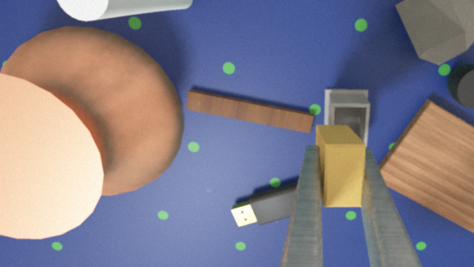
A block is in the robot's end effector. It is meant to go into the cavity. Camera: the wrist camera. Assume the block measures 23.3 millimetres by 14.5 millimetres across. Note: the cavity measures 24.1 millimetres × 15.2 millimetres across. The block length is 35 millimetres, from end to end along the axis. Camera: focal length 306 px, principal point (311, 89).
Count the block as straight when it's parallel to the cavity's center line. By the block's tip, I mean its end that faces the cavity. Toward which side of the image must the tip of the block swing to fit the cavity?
Right
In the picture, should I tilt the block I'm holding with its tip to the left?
No
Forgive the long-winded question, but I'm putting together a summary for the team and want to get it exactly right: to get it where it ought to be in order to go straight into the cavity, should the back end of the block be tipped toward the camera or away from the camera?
Away
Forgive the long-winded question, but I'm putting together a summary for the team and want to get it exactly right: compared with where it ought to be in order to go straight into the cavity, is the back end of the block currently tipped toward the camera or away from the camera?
Toward
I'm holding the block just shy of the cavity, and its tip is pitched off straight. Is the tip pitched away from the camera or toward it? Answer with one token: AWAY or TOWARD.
AWAY
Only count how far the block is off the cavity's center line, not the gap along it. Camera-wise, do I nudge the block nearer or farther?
nearer
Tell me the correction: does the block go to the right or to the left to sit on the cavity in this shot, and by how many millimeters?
To the right, 10.7 millimeters
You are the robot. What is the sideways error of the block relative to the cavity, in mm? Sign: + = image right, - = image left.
-10.7 mm
